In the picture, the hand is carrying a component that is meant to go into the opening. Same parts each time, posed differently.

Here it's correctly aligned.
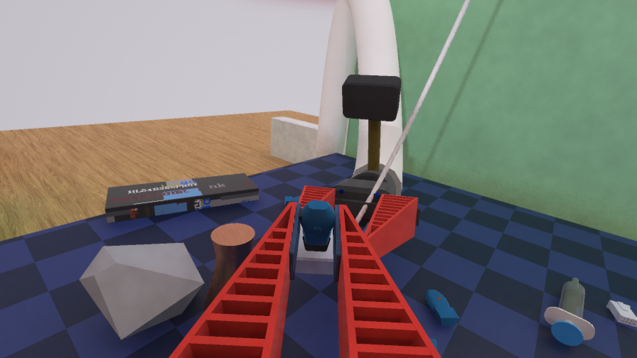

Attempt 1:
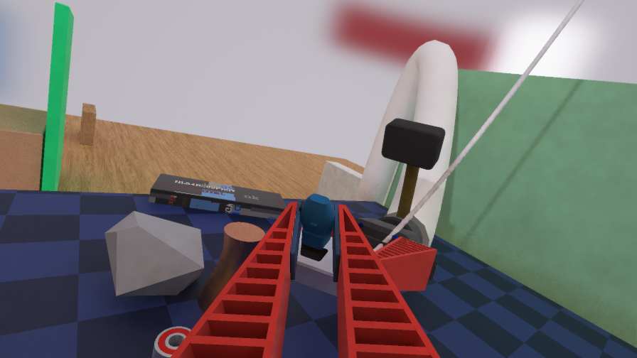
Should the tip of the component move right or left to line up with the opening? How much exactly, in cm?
0.00 cm
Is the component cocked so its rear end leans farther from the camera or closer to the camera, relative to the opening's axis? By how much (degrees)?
0°
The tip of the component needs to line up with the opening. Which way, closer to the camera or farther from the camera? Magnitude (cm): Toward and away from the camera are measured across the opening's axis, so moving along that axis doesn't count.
0.00 cm
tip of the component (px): x=314, y=240
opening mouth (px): x=312, y=251

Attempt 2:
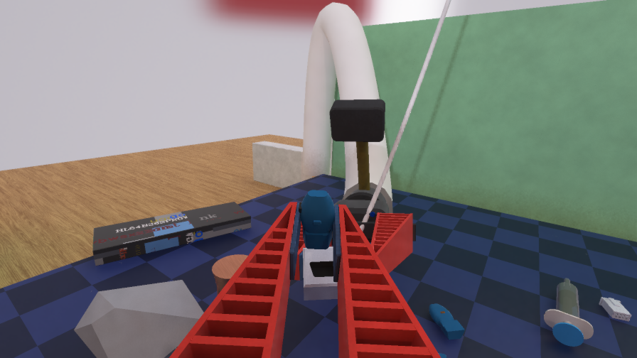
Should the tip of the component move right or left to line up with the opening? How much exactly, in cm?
0.46 cm right
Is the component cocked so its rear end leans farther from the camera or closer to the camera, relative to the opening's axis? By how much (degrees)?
13° farther
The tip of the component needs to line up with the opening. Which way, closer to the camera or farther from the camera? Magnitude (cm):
0.53 cm closer
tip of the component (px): x=317, y=242
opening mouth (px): x=323, y=269

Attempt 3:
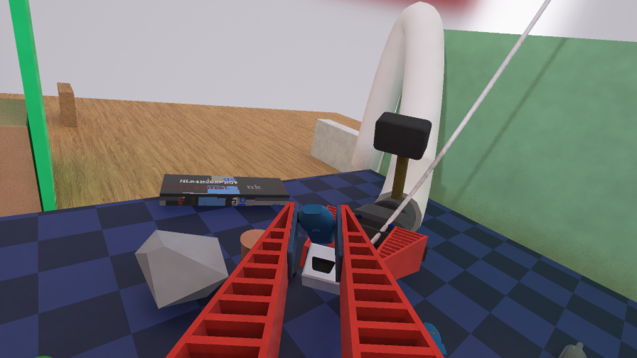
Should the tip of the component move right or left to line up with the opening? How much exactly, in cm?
0.16 cm right
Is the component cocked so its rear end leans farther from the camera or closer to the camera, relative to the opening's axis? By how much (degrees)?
6° closer
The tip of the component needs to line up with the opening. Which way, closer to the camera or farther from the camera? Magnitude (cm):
0.08 cm farther
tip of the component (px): x=322, y=236
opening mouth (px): x=322, y=265

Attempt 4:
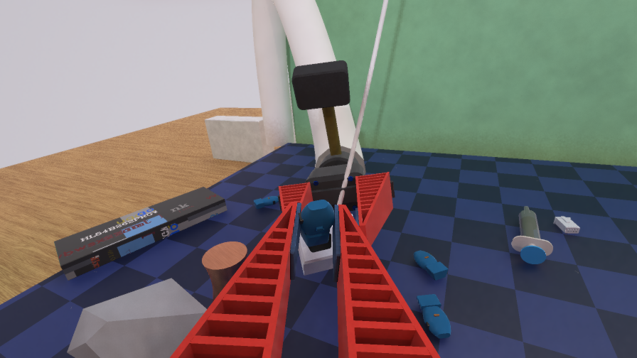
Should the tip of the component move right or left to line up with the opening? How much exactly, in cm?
0.20 cm right
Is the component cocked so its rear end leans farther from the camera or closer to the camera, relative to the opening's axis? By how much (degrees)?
2° farther
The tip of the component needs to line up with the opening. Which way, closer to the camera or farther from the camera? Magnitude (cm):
0.14 cm farther
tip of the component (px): x=316, y=237
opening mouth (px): x=319, y=243

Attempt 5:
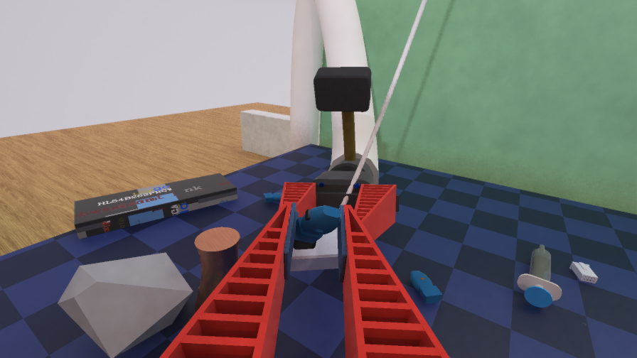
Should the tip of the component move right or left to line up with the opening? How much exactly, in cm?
0.00 cm
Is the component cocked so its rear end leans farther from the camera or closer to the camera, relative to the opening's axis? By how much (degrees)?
6° closer
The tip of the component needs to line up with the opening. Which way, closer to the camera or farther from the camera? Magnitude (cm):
0.01 cm closer
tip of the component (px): x=304, y=234
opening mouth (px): x=304, y=241

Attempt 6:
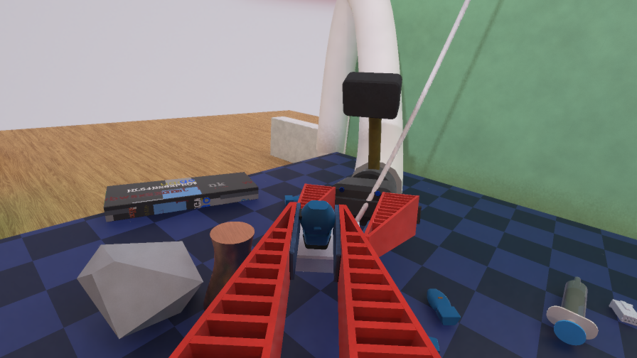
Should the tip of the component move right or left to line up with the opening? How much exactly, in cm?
0.00 cm
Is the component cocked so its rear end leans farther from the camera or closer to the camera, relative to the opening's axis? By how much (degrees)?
0°
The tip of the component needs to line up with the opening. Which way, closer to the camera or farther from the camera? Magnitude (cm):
0.00 cm
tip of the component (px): x=316, y=237
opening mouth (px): x=316, y=241

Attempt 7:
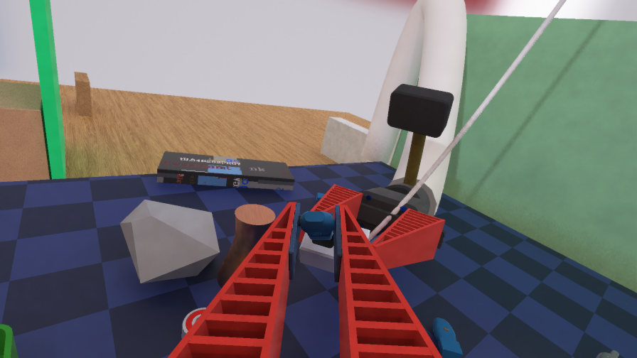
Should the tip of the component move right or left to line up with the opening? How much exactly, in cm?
0.20 cm right
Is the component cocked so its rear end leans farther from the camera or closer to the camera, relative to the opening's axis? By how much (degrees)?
16° closer
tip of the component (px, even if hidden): x=320, y=232
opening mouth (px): x=323, y=238
